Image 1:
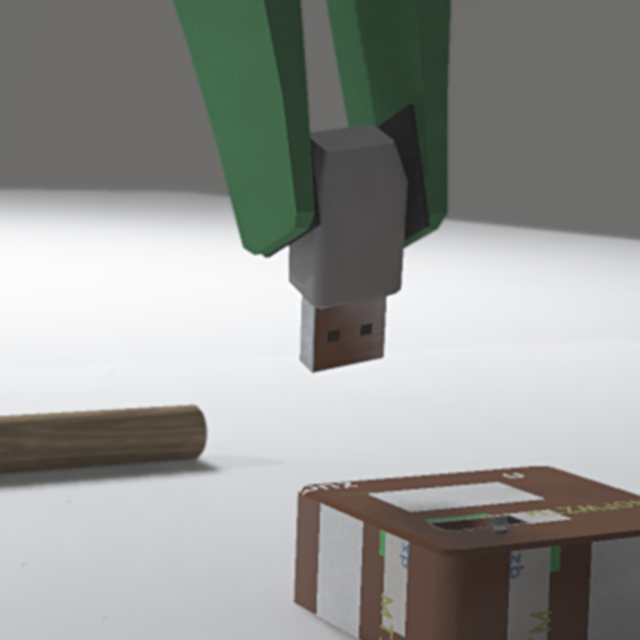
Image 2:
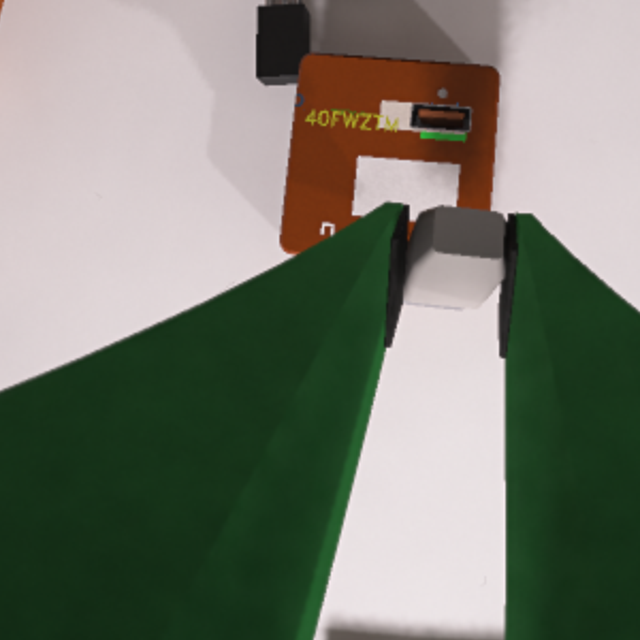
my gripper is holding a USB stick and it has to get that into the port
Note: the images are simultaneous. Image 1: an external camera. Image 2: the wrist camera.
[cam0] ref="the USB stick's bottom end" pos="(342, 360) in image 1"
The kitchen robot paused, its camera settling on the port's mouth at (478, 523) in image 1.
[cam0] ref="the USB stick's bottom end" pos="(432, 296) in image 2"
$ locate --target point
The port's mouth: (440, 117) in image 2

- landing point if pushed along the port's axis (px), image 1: (337, 473)
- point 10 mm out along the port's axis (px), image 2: (439, 108)
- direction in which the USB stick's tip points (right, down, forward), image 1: [-0.09, 0.91, 0.41]

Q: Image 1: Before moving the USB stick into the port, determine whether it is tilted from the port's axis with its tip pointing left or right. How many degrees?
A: 1° left

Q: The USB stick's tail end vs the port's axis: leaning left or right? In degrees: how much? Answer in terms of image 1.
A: 1° right

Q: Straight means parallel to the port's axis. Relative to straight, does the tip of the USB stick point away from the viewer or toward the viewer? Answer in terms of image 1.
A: away

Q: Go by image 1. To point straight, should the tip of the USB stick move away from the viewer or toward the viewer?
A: toward
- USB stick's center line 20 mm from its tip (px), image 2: (451, 264)

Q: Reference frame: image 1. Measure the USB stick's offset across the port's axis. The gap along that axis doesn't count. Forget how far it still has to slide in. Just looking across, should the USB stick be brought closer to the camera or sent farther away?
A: closer

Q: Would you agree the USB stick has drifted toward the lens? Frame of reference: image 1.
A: No
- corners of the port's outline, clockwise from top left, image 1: (428, 523), (508, 515), (528, 522), (447, 531)
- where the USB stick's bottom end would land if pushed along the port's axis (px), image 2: (435, 293)
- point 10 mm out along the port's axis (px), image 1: (481, 448)
